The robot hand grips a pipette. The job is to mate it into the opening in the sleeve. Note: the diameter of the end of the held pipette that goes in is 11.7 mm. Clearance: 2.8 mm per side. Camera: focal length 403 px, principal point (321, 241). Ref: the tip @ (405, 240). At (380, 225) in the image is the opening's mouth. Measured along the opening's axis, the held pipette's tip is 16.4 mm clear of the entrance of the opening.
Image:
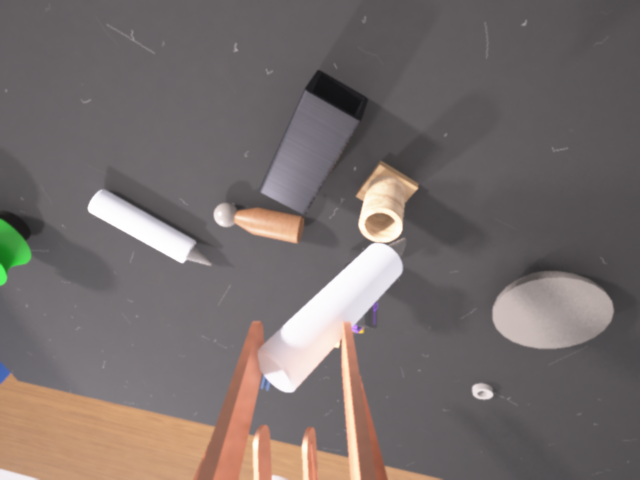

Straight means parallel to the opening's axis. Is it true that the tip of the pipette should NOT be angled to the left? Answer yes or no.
no

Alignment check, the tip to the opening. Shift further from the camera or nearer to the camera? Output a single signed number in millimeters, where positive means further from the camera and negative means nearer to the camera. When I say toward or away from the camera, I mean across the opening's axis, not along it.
+5.7

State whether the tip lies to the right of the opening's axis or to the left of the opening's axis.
Right

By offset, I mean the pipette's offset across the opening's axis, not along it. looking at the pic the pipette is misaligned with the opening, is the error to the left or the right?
to the right
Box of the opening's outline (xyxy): [364, 212, 396, 238]
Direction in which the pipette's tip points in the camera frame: [0.62, -0.50, 0.60]
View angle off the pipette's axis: 44°
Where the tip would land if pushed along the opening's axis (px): (406, 220)
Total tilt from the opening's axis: 26°
